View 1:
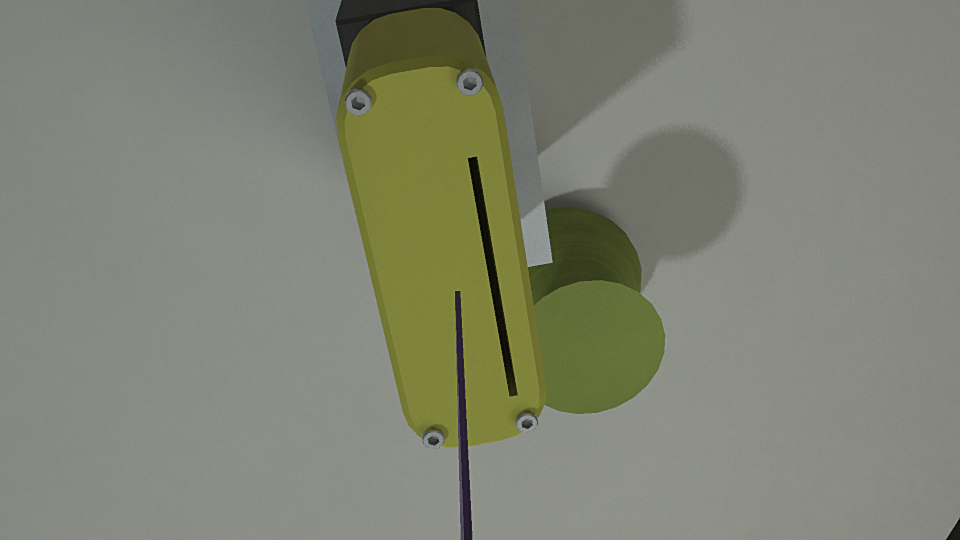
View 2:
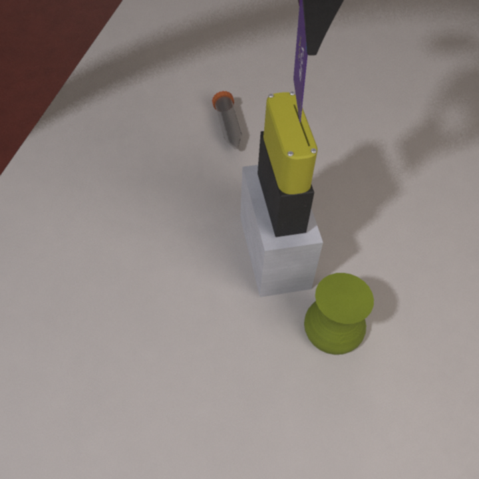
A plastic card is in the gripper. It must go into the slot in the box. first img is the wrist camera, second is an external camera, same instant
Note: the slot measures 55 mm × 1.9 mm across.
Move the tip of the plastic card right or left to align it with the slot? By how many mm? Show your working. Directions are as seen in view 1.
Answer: Tip at [460, 430], slot at [494, 284]
Gap along the axis ≈ 36.6 mm
Pushed straight in, it lands at [450, 326]
Its miss has a component of 49.6 px left
Scale that way ≈ 4.89 px/mm
Offset = 49.6 / 4.89 = 10.1 mm
Answer: 10.1 mm right

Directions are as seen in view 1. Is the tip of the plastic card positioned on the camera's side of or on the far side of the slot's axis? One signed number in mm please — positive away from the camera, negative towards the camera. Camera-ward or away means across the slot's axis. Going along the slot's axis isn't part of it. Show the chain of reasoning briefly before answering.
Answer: View 1: tip at [460, 430], slot at [494, 284]
View 2: tip at [296, 100], slot at [301, 124]
Let g be the gap along the axis, d the offset away from view 1's camera, and s the offset to the right in view 1
s ≈ -10.1 mm
In view 1 it looks 23.5 mm out along the axis: 0.45 g + 0.89 d + 0.05 s = 23.5
In view 2 it looks 19.5 mm out along the axis: 0.74 g - 0.64 d + 0.21 s = 19.5
Solving: g = 36.6 mm, d = 8.5 mm
Answer: 8.5

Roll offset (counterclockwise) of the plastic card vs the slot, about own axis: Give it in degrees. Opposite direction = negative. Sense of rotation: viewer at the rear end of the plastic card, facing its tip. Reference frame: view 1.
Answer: -9
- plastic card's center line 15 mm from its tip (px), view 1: [462, 486]
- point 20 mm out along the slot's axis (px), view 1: [504, 332]
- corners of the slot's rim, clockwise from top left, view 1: [468, 160], [477, 158], [517, 393], [509, 394]
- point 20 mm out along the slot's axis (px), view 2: [304, 107]
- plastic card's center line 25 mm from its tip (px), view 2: [299, 76]
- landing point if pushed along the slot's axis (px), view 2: [292, 132]

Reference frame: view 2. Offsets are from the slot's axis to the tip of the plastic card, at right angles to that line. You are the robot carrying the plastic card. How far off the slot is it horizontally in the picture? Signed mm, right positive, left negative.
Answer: -7.1 mm

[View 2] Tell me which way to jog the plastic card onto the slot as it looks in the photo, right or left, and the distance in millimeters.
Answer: Right, 7.1 millimeters
